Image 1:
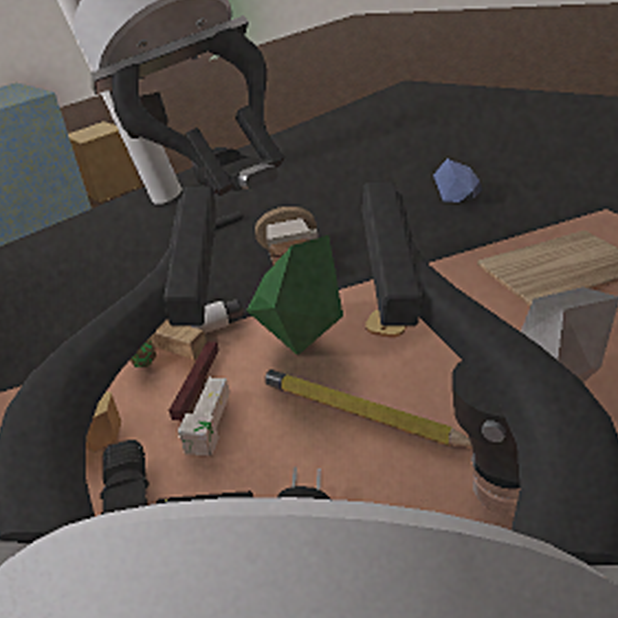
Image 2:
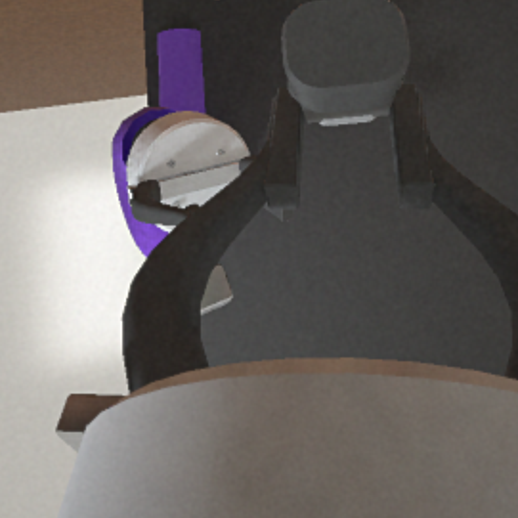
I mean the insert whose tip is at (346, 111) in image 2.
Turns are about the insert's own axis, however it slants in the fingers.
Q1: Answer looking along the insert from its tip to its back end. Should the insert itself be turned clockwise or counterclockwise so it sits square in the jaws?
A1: Counterclockwise

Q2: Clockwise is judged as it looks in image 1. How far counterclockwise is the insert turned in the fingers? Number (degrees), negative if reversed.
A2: -5

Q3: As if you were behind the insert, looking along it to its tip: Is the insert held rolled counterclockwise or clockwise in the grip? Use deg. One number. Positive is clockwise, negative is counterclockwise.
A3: -5
